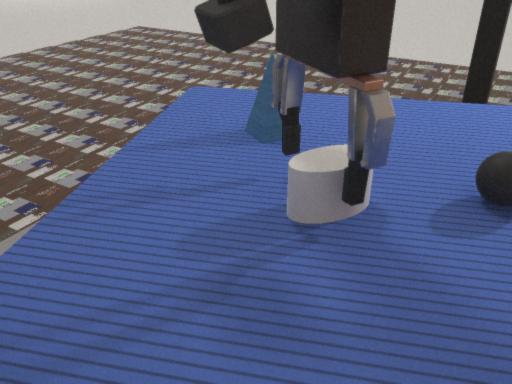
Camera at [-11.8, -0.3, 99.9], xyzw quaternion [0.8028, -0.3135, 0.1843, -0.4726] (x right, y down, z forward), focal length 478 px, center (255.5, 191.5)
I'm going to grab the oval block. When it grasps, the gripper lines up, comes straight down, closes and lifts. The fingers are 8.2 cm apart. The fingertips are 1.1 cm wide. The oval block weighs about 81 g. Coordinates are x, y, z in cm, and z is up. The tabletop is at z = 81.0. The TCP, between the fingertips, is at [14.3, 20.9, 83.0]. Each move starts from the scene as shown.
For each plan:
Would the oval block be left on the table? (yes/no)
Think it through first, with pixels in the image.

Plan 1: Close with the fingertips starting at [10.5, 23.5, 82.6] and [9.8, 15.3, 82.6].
Open fingertips: [259, 182] and [337, 229]
Their height above the table: 1.6 cm
Way in: clear.
The fingers overlap it by 2.6 cm from their tips.
They meet a corner or a slope.
That's too steep for friction to hold.
Answer: yes

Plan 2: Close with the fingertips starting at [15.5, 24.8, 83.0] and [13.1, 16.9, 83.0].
Open fingertips: [293, 154] and [349, 198]
Their height above the table: 2.0 cm
Way in: clear.
The fingers overlap it by 2.2 cm from their tips.
Width at the pads: 3.8 cm
Once gripped, the pads press on it head-on.
Weight: about 81 g
Center of mass: [330, 183], 0.1 cm horizontally from the middle of where it's gripped
The pads can hold that.
Answer: no
